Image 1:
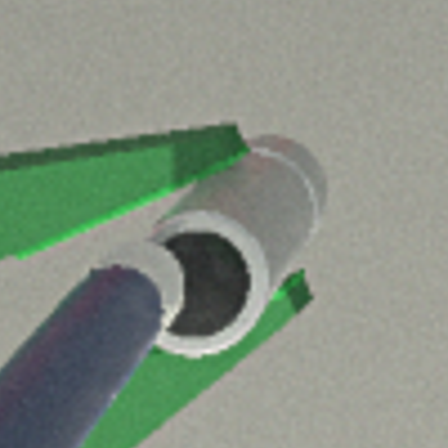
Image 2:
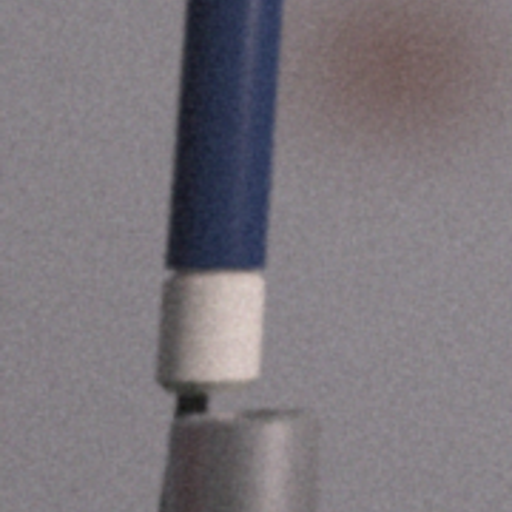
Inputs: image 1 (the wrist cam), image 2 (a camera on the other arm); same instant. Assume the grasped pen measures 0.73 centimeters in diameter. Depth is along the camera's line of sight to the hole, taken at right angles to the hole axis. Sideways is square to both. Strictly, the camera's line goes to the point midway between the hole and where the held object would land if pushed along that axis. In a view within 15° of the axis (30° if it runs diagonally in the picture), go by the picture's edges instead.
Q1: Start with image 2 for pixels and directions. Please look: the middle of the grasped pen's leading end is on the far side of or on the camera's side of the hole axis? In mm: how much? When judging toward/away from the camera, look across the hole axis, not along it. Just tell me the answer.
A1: camera's side, 2.7 mm
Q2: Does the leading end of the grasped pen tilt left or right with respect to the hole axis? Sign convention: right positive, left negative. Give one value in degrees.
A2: -1
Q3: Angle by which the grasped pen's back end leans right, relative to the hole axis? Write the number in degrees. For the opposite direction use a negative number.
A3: 1
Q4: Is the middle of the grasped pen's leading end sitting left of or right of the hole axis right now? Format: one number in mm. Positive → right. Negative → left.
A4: -3.0
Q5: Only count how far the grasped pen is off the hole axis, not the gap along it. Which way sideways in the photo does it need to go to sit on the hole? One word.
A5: right
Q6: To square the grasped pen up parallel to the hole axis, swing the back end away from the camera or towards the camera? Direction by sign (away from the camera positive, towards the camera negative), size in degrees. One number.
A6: 0
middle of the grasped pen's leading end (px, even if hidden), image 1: [138, 285]
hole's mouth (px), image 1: [196, 284]
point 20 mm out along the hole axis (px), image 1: [143, 349]
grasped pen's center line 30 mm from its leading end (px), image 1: [50, 394]
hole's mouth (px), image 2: [247, 414]
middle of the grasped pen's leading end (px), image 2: [206, 392]
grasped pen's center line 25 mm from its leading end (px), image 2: [230, 65]
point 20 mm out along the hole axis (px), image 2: [260, 156]
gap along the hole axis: 2.0 mm
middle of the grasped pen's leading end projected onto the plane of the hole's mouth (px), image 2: [204, 419]
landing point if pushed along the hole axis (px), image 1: [143, 279]
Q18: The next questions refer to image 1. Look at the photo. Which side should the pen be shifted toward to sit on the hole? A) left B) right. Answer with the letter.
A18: B
